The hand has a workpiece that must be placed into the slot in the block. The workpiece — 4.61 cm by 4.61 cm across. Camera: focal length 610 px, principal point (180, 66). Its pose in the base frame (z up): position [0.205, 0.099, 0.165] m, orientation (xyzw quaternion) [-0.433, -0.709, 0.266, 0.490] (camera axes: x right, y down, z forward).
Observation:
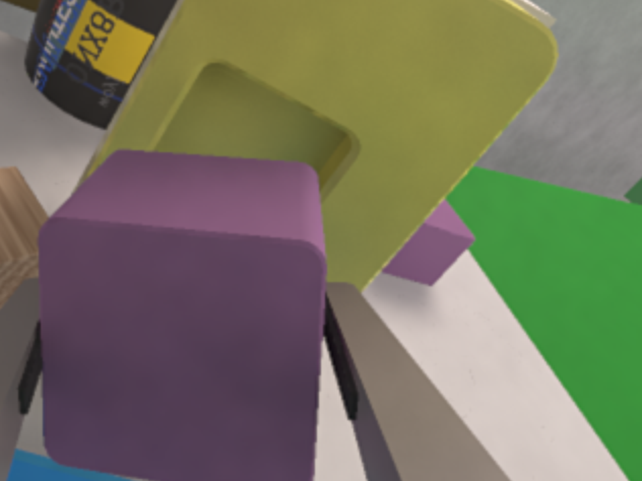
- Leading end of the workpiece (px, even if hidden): (207, 254)
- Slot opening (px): (240, 165)
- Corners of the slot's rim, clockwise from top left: (208, 58), (360, 143), (269, 261), (132, 186)
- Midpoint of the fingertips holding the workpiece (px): (188, 288)
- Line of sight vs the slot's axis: 30°
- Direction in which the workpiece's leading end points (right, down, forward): [0.18, -0.17, 0.97]
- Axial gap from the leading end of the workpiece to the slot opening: 42.4 mm
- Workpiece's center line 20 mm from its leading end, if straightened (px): (196, 320)
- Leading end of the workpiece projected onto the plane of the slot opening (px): (222, 159)
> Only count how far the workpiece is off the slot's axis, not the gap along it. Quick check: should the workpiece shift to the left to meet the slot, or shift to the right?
It should shift to the right.
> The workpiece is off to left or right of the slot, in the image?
Left
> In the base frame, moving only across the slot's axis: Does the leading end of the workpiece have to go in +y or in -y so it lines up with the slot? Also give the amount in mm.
5.3 mm +y
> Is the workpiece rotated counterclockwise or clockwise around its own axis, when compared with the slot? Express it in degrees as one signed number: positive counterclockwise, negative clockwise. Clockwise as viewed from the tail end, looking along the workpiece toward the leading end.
29
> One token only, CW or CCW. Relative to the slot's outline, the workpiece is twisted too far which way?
CCW
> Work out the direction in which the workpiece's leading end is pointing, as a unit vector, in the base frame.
[-0.98, 0.13, -0.15]
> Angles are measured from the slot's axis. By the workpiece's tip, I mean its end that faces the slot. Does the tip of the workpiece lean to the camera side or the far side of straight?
It leans to the far side, by 11°.
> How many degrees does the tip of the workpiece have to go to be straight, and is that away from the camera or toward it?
11°, toward the camera
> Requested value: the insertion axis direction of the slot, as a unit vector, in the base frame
[-1.00, 0.00, 0.00]
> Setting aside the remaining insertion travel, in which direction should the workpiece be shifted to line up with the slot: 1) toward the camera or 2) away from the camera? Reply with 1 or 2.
2
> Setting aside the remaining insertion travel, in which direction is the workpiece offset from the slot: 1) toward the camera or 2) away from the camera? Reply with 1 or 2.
1
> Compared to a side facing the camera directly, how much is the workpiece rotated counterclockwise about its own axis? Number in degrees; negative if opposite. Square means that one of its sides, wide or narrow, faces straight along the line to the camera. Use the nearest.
14
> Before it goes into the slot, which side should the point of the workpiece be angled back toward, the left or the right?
It should be angled back toward the left.
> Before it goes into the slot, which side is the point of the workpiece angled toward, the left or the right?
It's angled toward the right.
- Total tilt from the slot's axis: 11°
